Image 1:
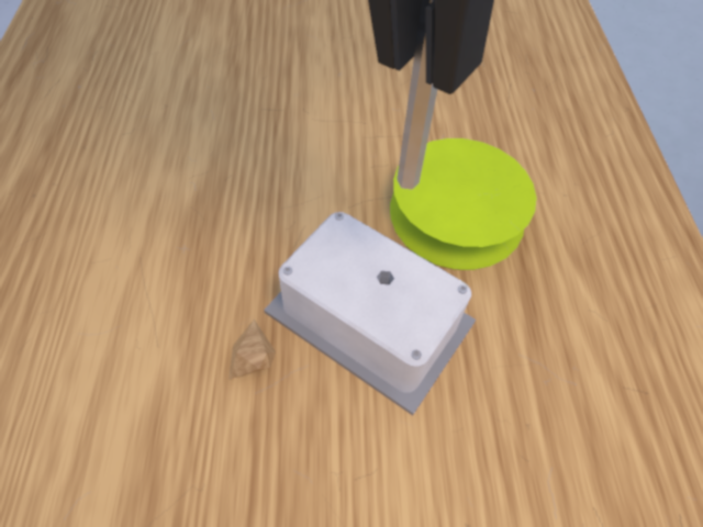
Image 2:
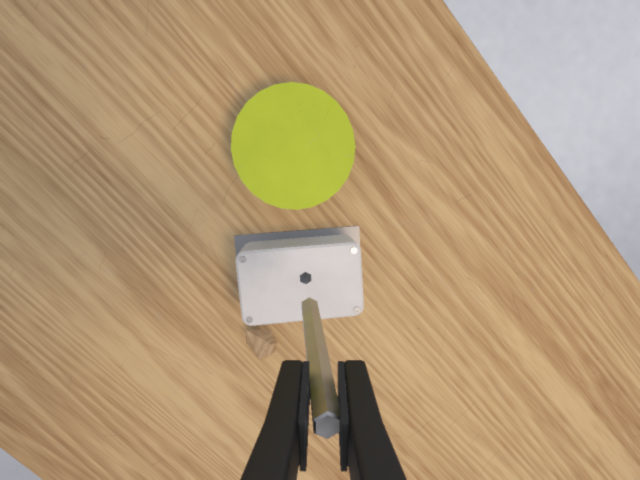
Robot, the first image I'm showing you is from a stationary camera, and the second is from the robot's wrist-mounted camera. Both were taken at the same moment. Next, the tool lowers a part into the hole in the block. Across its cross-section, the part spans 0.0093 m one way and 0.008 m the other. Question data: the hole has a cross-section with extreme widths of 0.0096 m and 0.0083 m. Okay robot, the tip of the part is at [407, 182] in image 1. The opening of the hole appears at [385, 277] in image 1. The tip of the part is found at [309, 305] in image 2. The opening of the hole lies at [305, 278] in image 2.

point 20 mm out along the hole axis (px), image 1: [389, 255]
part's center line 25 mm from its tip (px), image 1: [415, 139]
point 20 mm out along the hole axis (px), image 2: [306, 286]
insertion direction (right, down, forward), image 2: [-0.08, -0.17, 0.98]
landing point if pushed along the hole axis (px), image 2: [305, 270]
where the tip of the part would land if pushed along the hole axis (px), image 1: [392, 270]

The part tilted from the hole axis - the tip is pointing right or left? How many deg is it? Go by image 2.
left, 1 deg

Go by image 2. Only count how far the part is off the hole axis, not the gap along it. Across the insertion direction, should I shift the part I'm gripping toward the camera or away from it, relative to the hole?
I should shift it away from the camera.

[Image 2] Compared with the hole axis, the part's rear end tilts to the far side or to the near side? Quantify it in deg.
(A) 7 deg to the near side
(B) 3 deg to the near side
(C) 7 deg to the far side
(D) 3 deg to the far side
D
